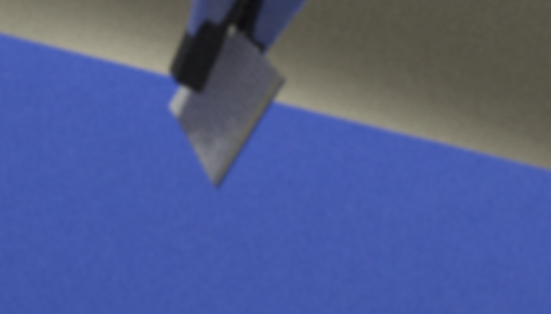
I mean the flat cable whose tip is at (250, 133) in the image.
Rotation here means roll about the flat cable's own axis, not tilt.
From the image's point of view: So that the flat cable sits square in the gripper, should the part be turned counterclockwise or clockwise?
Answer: Counterclockwise
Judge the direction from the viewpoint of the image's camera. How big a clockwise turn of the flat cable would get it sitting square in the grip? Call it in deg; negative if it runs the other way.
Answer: -9
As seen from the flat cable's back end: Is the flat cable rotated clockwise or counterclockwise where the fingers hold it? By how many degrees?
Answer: 9 degrees counterclockwise
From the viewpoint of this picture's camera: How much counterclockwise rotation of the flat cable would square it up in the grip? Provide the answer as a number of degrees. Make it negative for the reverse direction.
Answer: +9
